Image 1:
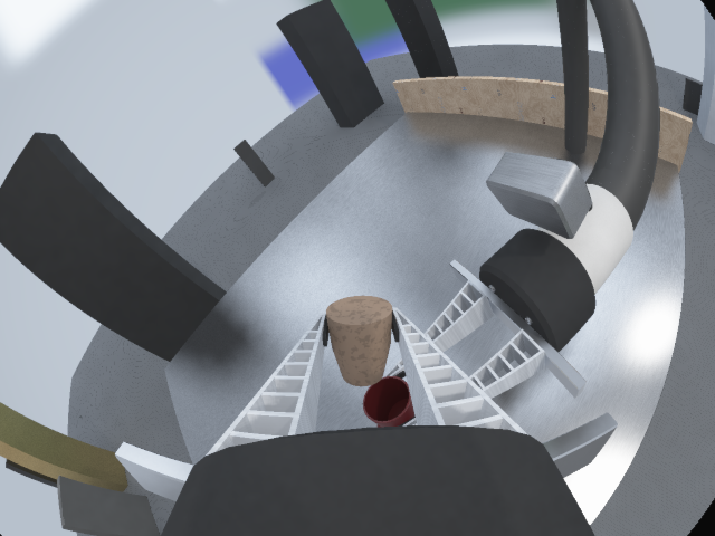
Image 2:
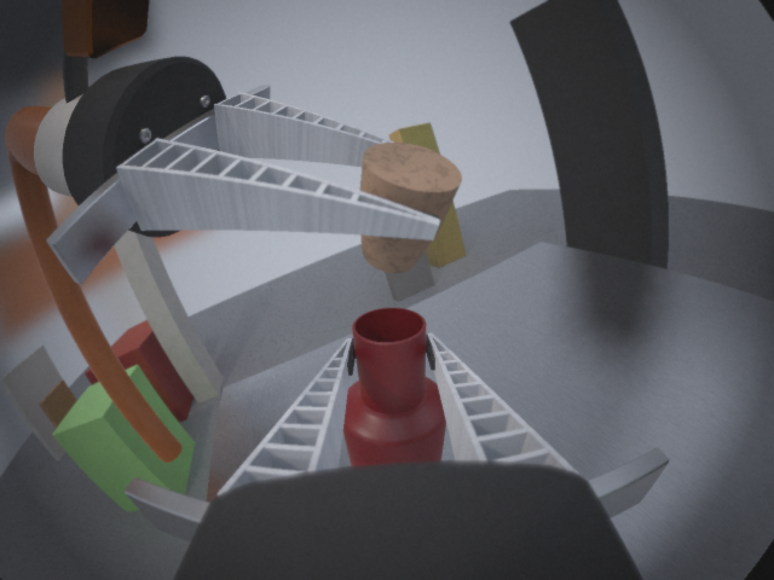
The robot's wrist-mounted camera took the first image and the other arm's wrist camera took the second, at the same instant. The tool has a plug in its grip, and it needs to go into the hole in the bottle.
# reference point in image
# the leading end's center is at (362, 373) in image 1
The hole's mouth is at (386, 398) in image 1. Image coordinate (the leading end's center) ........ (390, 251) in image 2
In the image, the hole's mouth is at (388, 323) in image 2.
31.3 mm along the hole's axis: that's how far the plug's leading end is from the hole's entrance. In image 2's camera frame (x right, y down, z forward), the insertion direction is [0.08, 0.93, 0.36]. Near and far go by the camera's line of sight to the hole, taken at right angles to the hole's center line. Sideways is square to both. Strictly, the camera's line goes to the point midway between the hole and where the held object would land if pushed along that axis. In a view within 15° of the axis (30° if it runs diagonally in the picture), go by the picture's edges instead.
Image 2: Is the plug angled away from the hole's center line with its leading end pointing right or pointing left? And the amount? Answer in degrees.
13° left
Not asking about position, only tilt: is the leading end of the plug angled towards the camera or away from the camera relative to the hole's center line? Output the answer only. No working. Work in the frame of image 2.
Away
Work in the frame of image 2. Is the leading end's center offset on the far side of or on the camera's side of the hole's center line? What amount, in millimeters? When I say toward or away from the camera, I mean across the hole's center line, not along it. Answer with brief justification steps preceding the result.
Image 2: leading end at (390, 251), hole at (388, 323)
Image 1: leading end at (362, 373), hole at (386, 398)
Let g be the gap along the axis, d the offset away from image 2's camera, and s the offset to the right in image 2
s ≈ 2.2 mm
In image 2 it looks 26.6 mm out along the axis: 0.87 g + 0.49 d = 26.6
In image 1 it looks 2.1 mm across the axis (right is positive): -0.93 d + 0.38 s = 2.1
Solving: g = 31.3 mm, d = -1.4 mm
Answer: 1.4 mm to the camera's side
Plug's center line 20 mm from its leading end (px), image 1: (361, 340)
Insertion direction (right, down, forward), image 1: [0.50, 0.71, 0.50]
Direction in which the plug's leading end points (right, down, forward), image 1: [0.08, 0.96, 0.26]
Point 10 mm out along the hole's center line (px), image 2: (387, 302)
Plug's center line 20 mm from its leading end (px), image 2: (401, 209)
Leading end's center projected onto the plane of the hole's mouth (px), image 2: (394, 324)
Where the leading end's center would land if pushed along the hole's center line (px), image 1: (386, 394)
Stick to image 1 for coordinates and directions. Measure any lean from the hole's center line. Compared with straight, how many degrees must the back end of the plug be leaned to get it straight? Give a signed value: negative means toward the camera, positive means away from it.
-2°
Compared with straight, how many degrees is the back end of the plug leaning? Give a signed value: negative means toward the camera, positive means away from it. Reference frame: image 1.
+2°
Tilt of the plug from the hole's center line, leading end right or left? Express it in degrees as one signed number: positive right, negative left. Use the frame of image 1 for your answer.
-32
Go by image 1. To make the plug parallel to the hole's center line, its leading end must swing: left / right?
Right
